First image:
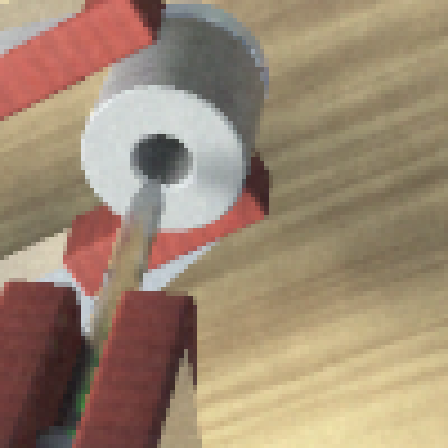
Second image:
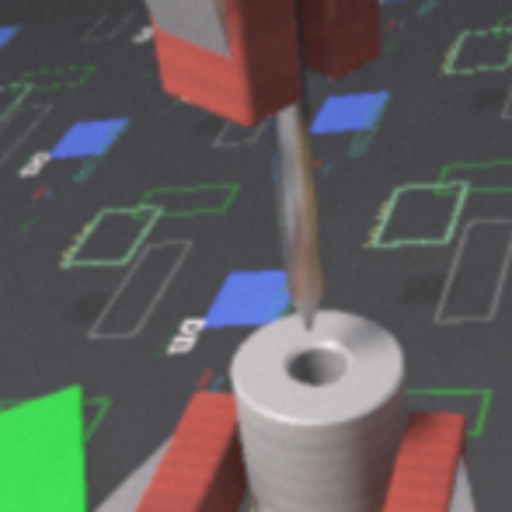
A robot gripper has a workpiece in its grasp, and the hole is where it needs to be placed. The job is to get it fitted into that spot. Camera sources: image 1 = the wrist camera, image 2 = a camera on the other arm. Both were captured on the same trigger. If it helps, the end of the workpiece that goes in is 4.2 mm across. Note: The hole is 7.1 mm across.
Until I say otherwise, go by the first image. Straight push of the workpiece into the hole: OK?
Yes. It's lined up and straight, so push it straight in.
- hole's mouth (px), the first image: (163, 162)
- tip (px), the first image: (156, 176)
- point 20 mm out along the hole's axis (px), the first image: (133, 257)
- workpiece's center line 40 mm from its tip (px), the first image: (86, 394)
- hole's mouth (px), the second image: (318, 362)
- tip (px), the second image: (309, 330)
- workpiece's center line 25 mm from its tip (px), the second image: (290, 138)
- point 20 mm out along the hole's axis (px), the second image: (305, 221)
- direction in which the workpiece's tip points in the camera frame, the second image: [-0.03, 0.72, 0.69]
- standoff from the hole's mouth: 4.6 mm
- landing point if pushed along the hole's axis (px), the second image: (312, 359)
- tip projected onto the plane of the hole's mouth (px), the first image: (162, 156)
